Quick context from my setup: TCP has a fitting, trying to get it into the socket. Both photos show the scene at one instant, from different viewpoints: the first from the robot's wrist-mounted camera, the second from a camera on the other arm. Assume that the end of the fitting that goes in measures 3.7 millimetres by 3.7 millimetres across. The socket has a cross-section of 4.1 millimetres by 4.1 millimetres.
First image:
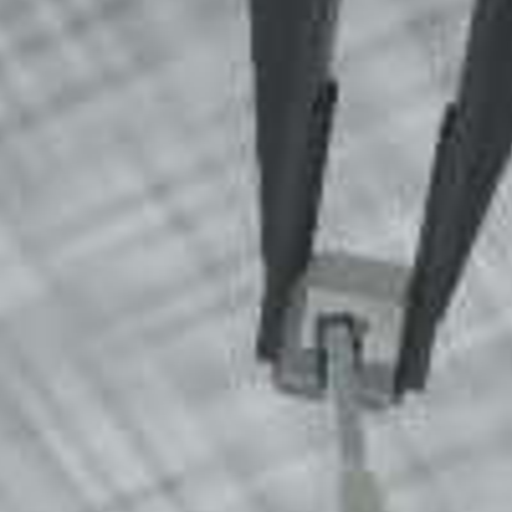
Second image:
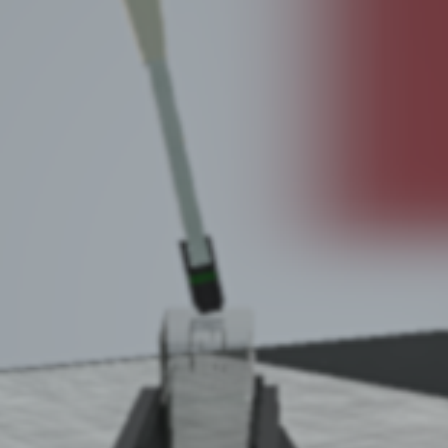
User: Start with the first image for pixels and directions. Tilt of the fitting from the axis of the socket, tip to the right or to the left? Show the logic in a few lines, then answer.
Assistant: Tip at [333, 325]
30 mm back along its center line: [354, 492]
If it were straight, that would be at [299, 394]
The difference has a component of 47.7 px to the right
At about 12.16 px/mm, that's 47.7 / 12.16 = 3.9 mm
Its back end leans asin(3.9 / 30) = 7° that way, so its tip points to the left
Final answer: Left
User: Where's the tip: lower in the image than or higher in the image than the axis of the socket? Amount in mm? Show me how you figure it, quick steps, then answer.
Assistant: Tip at [333, 325], socket at [338, 349]
Gap along the axis ≈ 2.7 mm
Pushed straight in, it lands at [335, 320]
Its miss has a component of 29.7 px toward the top of the picture
Scale that way ≈ 10.2 px/mm
Offset = 29.7 / 10.2 = 2.9 mm
Final answer: Higher, 2.9 mm
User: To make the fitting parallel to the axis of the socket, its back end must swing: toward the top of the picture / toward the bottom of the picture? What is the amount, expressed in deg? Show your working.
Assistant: Tip at [333, 325]
30 mm back along its center line: [354, 492]
If it were straight, that would be at [299, 394]
The difference has a component of 103.1 px toward the bottom of the picture
At about 11.7 px/mm, that's 103.1 / 11.7 = 8.8 mm
Its back end leans asin(8.8 / 30) = 17° that way, so its tip points toward the top of the picture
Final answer: Up, 17°
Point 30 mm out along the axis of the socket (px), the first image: [306, 421]
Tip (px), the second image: [210, 312]
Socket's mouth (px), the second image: [206, 324]
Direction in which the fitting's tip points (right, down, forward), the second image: [0.19, 0.97, 0.15]
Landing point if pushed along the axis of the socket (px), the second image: [211, 333]
